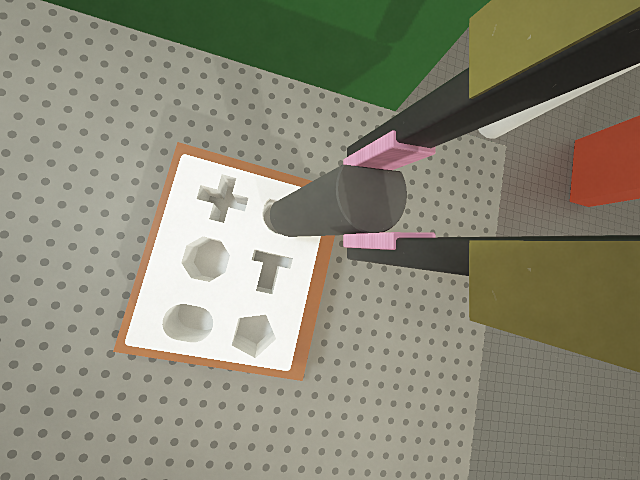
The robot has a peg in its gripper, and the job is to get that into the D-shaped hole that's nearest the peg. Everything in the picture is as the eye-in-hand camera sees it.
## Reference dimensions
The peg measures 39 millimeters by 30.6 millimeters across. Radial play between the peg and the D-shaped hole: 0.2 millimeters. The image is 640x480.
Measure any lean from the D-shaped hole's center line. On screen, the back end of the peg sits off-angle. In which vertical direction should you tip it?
Up
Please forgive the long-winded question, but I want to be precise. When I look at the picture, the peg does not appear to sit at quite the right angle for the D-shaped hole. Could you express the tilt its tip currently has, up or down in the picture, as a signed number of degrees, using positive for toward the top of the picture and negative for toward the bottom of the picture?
+4°
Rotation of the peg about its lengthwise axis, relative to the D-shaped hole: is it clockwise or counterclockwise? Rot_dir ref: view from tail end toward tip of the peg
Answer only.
counterclockwise
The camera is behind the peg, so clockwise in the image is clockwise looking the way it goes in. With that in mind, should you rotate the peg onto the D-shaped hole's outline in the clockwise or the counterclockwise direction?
Rotate it in the clockwise direction.
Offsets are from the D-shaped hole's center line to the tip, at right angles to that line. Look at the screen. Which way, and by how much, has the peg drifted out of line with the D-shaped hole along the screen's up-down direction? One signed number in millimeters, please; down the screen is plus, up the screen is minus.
+3.4 mm
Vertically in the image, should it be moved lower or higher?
Higher
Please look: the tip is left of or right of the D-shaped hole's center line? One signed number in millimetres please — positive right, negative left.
5.5
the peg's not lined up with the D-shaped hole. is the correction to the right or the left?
to the left
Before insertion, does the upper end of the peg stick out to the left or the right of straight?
right
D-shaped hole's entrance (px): [283, 214]
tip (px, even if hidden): [290, 215]
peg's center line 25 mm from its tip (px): [299, 213]
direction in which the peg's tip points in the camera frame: [-0.39, 0.00, 0.92]
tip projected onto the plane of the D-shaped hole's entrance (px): [289, 218]
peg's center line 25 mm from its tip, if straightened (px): [293, 211]
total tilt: 12°
